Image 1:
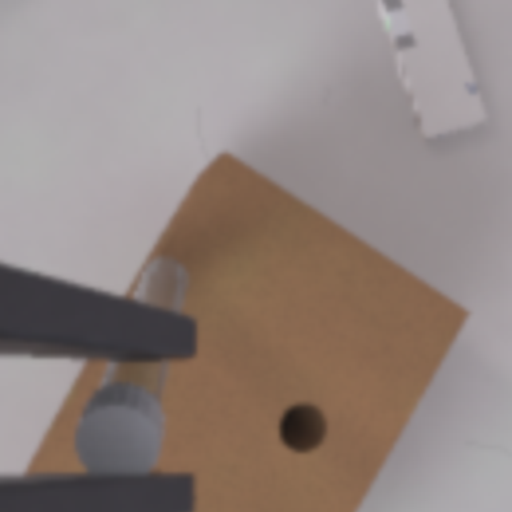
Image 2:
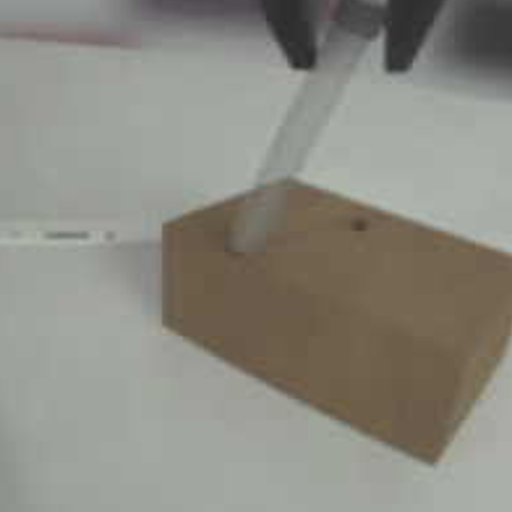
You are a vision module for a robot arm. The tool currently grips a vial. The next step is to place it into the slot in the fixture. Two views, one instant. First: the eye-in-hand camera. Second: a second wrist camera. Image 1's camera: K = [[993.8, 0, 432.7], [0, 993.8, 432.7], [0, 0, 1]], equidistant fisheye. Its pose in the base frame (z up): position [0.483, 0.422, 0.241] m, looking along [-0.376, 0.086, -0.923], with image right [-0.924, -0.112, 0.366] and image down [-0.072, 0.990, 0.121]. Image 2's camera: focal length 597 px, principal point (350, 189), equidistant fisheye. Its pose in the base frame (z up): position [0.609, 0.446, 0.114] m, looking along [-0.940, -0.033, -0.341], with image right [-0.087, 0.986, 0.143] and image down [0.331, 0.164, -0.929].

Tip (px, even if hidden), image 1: (165, 278)
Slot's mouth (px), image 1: (303, 427)
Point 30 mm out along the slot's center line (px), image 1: (342, 446)
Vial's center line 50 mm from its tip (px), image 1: (137, 371)
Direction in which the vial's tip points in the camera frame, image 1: [-0.16, -0.43, 0.89]
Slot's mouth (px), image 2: (352, 224)
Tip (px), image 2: (243, 244)
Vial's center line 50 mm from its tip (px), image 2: (319, 92)
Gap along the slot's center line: 0.0027 m
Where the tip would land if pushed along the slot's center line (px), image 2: (243, 252)
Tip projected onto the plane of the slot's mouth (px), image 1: (163, 278)
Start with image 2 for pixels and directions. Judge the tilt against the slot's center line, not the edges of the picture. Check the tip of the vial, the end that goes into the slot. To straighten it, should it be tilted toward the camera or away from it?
Toward the camera
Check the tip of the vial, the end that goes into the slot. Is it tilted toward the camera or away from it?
Away from it
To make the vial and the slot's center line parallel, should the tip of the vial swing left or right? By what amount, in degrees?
Right, 18°
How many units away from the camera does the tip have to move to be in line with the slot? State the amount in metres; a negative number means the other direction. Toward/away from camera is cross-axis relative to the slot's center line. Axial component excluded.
+0.0293
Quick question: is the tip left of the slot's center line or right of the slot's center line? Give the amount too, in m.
Left, 0.0316 m
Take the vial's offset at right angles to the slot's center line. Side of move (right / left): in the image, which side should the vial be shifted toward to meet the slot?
Right
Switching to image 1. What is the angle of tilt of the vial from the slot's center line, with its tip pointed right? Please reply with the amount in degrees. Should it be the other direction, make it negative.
+11
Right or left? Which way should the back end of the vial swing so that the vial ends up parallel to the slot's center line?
Right
